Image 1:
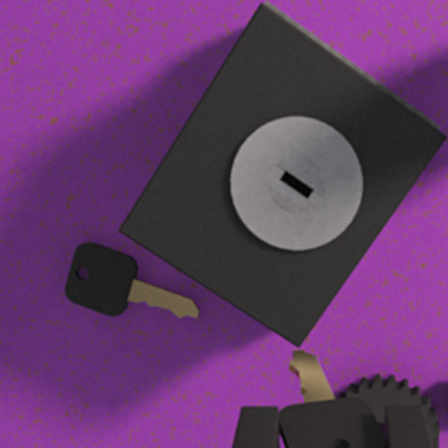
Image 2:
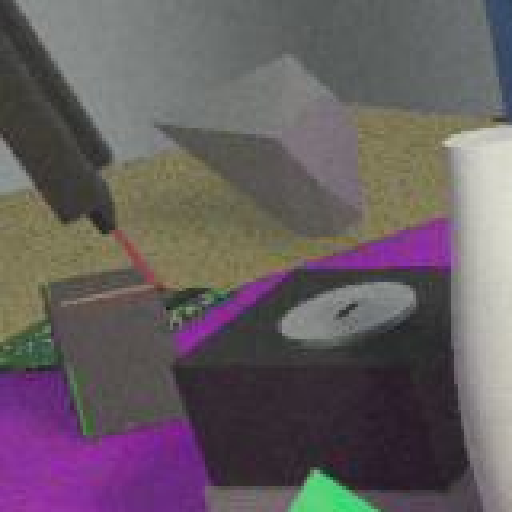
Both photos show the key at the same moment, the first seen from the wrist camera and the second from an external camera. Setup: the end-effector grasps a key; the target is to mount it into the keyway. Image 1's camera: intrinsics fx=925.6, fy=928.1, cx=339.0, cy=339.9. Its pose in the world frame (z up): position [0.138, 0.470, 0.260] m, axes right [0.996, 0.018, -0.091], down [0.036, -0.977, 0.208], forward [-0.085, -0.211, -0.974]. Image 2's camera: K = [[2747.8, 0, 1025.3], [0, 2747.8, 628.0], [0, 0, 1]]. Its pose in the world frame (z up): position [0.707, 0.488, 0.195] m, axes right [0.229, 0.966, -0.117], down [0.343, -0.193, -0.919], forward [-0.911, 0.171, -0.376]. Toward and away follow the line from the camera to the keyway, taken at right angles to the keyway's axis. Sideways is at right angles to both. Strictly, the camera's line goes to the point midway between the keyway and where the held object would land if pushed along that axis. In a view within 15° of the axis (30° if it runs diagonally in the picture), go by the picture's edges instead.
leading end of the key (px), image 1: (296,353)
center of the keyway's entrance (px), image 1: (296,184)
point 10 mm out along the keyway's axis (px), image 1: (295,190)
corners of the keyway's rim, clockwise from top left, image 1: (285,170), (314,189), (307,199), (279,179)
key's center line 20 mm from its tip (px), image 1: (318,404)
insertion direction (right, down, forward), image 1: [-0.02, -0.28, 0.96]
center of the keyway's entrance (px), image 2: (347,310)
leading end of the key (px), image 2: (163,287)
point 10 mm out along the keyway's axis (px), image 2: (333,267)
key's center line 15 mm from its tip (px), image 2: (124,235)
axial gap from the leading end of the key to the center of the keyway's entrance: 15 mm
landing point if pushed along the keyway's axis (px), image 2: (185,351)
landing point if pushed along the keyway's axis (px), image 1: (298,334)

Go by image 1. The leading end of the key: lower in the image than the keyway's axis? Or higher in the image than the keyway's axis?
lower

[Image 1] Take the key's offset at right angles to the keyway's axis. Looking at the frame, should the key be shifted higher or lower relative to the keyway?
Higher

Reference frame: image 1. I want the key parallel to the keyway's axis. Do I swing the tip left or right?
right

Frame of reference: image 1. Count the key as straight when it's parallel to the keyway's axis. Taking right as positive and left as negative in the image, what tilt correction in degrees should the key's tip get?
14°

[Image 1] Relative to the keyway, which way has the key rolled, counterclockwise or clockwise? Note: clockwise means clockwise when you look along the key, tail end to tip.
counterclockwise

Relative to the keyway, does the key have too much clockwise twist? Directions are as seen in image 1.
No.

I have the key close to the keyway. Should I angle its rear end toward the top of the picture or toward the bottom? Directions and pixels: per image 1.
Top

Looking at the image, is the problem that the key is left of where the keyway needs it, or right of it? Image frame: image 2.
It's left of it.
